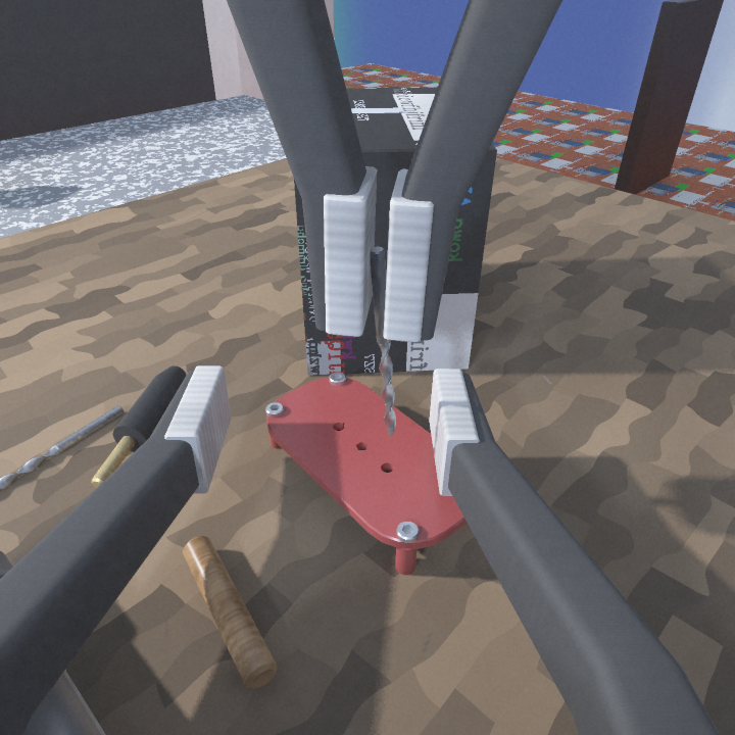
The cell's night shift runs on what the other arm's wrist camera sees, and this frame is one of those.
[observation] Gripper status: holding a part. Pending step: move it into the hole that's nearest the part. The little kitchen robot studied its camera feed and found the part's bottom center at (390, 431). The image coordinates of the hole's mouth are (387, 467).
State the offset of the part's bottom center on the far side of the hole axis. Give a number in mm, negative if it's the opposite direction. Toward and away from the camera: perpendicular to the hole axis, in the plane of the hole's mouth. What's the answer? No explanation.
+2.4
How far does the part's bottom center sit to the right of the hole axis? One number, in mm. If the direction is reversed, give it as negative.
+0.5
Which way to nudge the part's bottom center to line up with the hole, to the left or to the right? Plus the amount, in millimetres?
0.5 mm left
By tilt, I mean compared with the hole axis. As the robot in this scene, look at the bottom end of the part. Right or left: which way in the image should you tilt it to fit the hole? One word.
left
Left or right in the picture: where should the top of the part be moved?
Right
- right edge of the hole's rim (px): (393, 468)
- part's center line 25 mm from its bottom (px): (384, 351)
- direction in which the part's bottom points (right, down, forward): [0.08, 0.80, 0.59]
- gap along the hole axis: 10.7 mm
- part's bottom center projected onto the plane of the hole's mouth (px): (389, 461)
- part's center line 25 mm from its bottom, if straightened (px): (393, 351)
